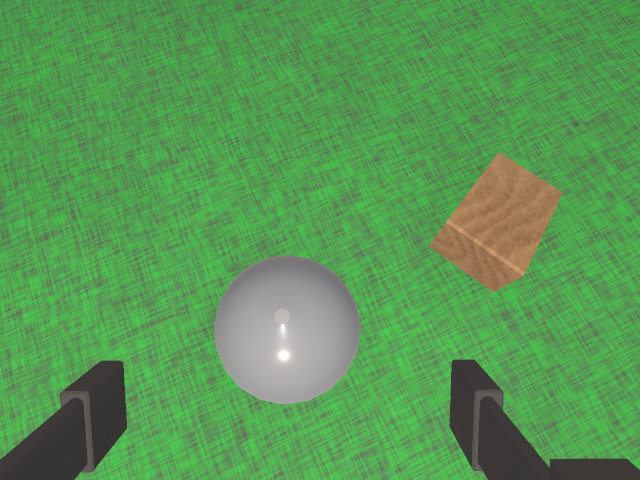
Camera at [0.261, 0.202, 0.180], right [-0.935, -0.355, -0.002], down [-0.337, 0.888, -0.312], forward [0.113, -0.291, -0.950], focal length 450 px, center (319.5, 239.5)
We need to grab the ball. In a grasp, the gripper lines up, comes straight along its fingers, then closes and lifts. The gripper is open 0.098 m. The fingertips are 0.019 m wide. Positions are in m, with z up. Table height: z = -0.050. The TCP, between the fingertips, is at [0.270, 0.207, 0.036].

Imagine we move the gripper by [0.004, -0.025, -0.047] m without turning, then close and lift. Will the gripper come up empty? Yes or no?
No

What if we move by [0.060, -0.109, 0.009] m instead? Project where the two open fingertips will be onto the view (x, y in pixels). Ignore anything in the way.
[114, 43] and [380, 42]

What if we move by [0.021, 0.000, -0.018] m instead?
[94, 372] and [378, 371]
